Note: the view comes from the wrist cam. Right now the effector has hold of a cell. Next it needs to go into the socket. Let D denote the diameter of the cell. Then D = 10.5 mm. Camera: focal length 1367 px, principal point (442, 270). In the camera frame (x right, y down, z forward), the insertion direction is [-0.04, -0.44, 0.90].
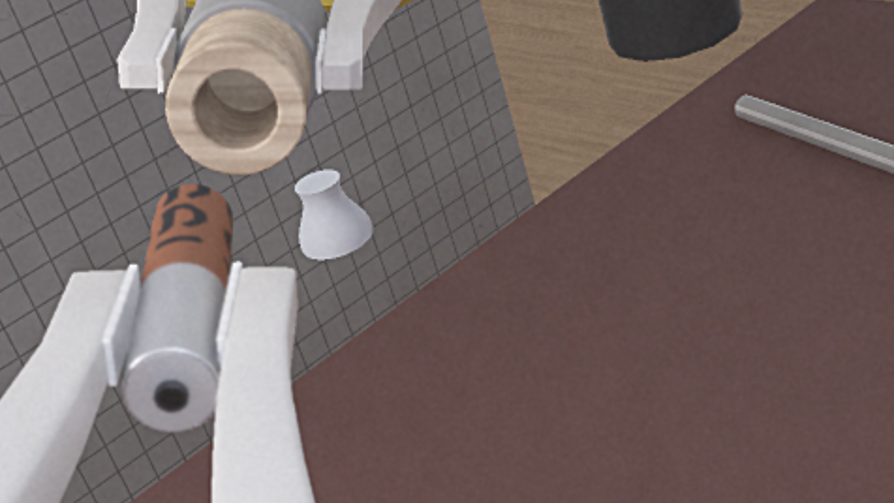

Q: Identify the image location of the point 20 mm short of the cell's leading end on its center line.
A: (185, 287)
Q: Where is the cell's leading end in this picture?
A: (193, 218)
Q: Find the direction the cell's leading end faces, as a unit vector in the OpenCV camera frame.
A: [-0.11, -0.45, 0.89]
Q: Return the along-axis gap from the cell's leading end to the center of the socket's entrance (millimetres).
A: 39
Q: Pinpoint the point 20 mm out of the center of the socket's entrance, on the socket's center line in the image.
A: (222, 157)
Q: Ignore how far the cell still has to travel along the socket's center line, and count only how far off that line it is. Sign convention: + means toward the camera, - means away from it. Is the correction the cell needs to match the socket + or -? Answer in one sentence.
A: The correction is +.
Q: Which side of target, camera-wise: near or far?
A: Far.
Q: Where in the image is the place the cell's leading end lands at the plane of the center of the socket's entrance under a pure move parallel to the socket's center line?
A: (224, 119)
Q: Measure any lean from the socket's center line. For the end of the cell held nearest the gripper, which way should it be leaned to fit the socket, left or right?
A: left
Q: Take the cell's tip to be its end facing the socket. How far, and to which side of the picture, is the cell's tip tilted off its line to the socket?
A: 4° to the left
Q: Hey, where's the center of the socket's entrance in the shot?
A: (235, 111)
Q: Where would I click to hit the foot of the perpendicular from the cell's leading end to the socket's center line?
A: (207, 209)
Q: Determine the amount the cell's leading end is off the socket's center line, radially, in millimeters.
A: 2
